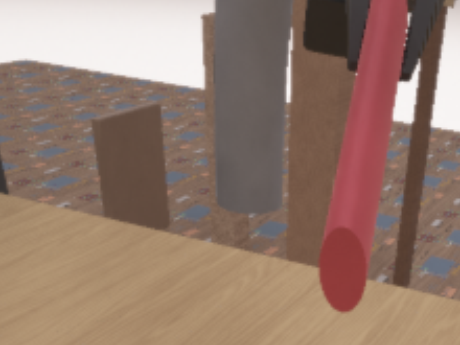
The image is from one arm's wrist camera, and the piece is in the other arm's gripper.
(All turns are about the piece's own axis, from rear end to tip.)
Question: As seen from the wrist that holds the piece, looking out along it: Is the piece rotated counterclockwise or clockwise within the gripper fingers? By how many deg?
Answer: 6° clockwise
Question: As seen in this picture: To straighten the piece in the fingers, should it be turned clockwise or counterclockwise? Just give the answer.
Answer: Clockwise
